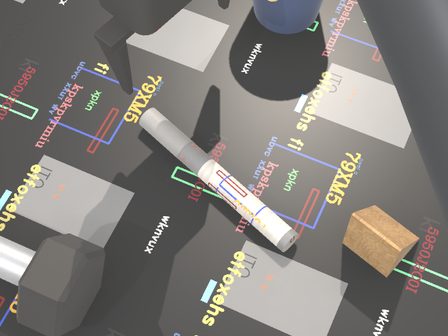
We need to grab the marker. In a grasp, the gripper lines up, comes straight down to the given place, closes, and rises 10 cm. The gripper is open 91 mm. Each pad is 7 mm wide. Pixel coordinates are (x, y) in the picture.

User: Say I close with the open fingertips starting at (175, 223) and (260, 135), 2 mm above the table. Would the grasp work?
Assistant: Yes.
